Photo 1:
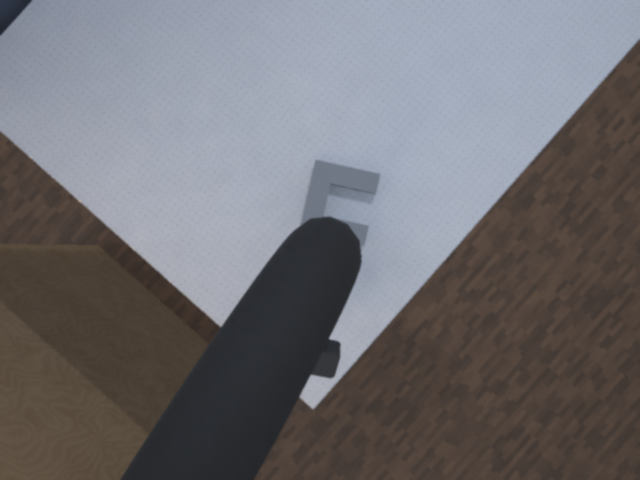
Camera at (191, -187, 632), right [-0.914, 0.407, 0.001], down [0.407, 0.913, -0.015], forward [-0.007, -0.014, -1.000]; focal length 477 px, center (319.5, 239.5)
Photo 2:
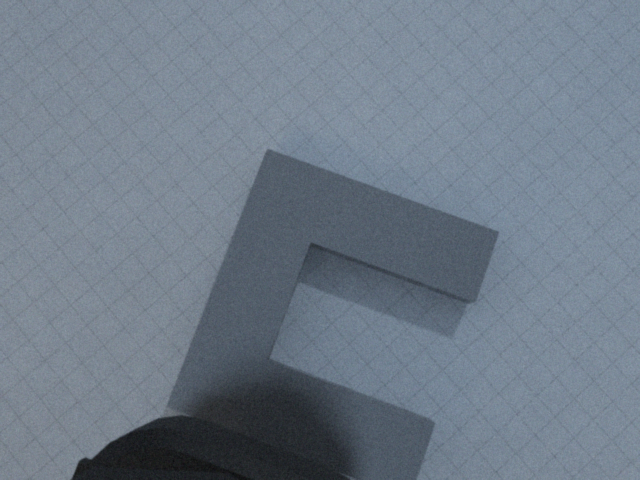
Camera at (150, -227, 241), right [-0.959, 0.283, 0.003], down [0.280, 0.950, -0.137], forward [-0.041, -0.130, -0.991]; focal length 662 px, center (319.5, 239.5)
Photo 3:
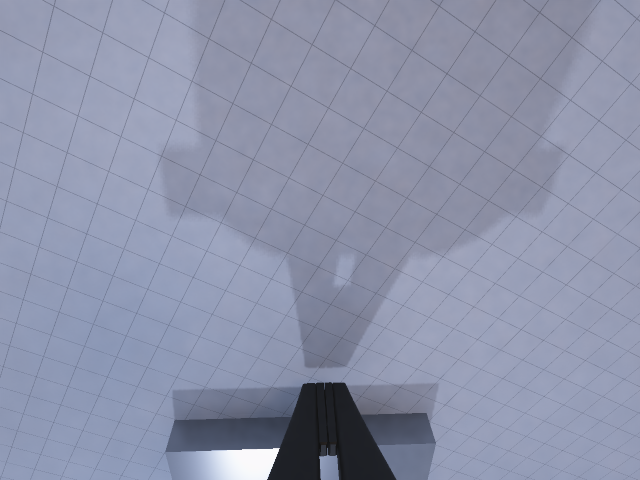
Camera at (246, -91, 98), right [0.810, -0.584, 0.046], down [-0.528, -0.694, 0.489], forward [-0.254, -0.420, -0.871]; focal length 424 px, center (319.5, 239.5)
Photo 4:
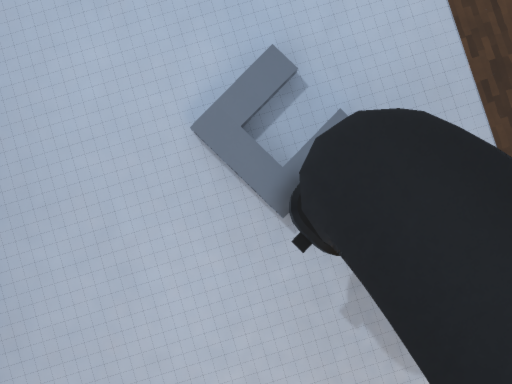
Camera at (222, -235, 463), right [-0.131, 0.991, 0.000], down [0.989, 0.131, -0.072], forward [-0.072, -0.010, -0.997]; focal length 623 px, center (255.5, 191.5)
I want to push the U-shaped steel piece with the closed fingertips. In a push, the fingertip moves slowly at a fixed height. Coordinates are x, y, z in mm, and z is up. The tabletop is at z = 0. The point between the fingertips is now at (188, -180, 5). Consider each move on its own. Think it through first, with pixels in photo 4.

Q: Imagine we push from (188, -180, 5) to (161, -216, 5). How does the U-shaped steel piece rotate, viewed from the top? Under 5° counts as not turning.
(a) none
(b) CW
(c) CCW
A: Center of mass: (272, 137)
Path: (336, 201) to (292, 158)
Looking along the push, its line passes 1 mm left of the center of mass.
That leaves almost no lever to turn it.
Answer: a

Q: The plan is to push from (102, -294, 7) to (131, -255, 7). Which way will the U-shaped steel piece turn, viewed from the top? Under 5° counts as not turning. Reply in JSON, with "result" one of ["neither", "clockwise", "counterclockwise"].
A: Center of mass: (272, 137)
Path: (199, 67) to (246, 111)
The line of the push goes through the center of mass.
That leaves almost no lever to turn it.
Answer: {"result": "neither"}

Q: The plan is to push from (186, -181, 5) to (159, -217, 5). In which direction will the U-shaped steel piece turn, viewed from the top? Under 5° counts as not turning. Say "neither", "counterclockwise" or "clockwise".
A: Center of mass: (272, 137)
Path: (336, 197) to (292, 155)
Looking along the push, its line passes 1 mm right of the center of mass.
That leaves almost no lever to turn it.
Answer: neither
